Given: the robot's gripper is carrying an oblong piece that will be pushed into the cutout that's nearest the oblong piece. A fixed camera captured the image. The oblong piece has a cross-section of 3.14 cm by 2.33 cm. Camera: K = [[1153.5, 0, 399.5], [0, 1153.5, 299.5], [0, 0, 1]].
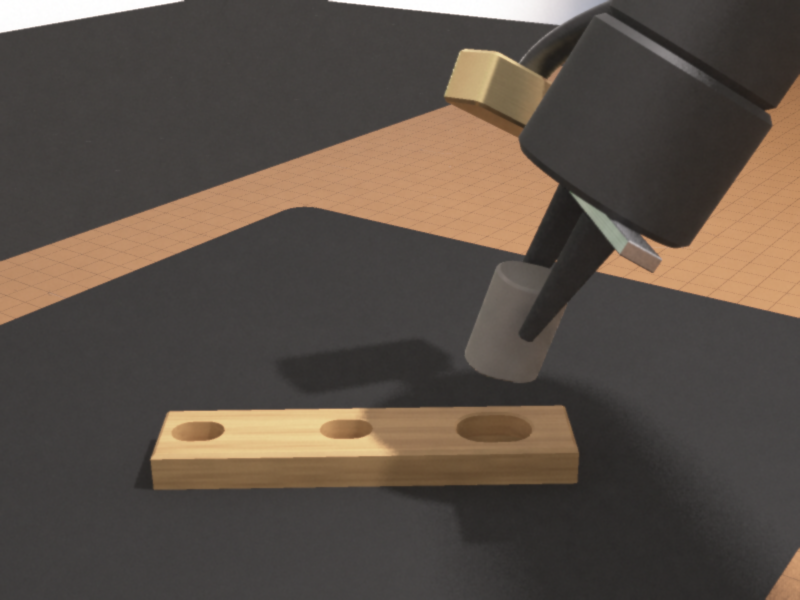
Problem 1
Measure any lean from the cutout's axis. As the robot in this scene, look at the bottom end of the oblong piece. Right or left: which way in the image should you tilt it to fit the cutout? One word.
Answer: right
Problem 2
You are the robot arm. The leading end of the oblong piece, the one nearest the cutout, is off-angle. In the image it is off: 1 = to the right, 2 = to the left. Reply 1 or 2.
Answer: 2
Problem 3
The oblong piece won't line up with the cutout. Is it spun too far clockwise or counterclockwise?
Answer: It's spun 5° too far counterclockwise.
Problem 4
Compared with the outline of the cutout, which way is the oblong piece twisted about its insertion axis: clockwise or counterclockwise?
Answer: It's twisted counterclockwise.
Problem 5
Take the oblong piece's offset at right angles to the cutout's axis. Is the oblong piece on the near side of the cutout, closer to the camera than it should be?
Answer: Yes
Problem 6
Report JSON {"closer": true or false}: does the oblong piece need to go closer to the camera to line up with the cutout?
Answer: {"closer": false}
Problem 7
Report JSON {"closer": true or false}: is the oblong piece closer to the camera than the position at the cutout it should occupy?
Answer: {"closer": true}
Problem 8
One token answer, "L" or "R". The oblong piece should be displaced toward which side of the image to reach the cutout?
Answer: L
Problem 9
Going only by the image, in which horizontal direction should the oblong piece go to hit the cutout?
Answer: Leftward
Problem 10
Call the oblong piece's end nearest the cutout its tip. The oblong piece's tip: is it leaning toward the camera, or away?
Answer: away
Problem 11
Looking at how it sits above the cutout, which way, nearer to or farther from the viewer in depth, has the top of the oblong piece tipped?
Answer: Toward the viewer
